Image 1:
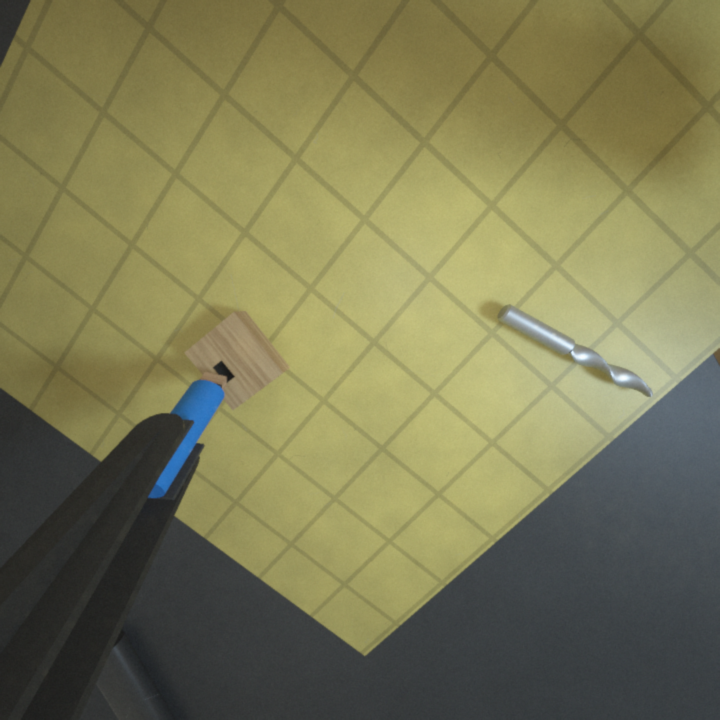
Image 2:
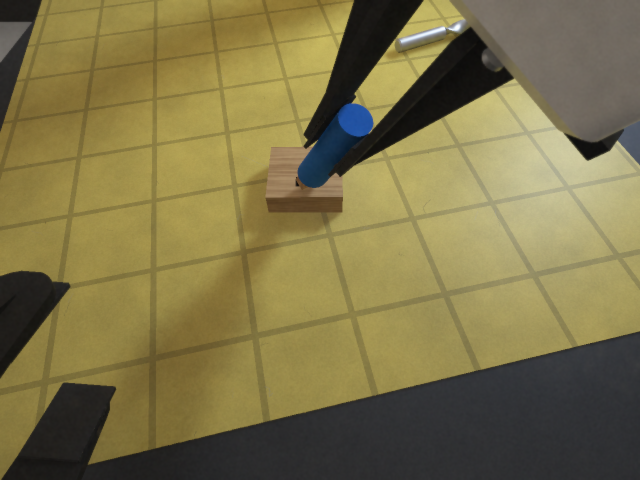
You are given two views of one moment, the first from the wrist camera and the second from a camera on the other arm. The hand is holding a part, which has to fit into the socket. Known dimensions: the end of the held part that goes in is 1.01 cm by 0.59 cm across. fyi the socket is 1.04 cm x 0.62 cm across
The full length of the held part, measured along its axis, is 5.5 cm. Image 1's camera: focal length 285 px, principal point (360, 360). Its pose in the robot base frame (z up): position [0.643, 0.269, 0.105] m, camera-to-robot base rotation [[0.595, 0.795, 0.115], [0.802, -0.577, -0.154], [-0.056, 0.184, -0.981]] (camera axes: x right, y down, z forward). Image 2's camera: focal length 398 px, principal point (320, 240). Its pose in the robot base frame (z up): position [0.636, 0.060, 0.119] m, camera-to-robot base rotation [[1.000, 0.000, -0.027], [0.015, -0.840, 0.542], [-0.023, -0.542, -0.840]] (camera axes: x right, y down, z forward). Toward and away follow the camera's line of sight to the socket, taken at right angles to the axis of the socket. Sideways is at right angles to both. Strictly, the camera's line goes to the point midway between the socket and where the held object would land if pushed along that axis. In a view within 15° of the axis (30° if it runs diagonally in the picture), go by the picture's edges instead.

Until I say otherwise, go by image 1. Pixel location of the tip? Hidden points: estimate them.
(216, 378)

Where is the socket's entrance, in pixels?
(223, 372)

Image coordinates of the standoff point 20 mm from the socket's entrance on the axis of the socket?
(199, 382)

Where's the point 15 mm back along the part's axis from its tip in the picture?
(201, 400)

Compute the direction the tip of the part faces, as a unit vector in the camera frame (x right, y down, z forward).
[0.05, -0.61, 0.79]

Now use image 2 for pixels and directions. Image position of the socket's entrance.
(306, 181)

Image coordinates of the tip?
(307, 181)

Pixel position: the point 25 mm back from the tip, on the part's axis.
(325, 157)

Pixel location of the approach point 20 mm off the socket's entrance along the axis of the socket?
(303, 151)

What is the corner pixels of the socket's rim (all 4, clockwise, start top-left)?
(295, 176), (316, 176), (316, 186), (295, 186)

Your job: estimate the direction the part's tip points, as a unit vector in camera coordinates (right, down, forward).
[-0.34, 0.26, 0.90]

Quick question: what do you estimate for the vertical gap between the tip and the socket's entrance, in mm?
4

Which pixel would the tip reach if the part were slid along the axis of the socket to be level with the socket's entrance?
(307, 186)

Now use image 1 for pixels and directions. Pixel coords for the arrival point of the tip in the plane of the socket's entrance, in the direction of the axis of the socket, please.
(220, 376)

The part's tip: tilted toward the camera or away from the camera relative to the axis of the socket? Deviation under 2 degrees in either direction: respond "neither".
Toward

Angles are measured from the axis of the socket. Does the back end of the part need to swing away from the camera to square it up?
No

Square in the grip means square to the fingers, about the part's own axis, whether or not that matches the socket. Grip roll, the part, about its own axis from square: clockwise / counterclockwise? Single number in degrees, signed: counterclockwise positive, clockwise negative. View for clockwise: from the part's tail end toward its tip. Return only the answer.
-12

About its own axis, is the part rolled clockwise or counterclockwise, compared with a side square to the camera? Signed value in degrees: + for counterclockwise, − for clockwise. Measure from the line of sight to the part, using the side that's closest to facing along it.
23

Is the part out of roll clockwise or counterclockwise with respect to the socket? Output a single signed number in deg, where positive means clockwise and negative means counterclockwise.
-36

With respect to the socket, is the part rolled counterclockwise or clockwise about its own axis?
Counterclockwise

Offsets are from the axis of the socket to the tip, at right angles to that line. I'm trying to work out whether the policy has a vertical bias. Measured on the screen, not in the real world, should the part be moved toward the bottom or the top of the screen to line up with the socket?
Top

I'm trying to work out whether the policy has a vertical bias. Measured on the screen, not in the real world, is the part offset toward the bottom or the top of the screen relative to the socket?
Bottom

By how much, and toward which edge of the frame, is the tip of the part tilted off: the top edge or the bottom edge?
25° toward the top edge

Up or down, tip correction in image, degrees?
Down 25°

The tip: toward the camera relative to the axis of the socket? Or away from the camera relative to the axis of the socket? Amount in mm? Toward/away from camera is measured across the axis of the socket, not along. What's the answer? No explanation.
3 mm away

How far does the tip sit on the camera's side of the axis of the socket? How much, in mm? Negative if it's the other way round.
-3
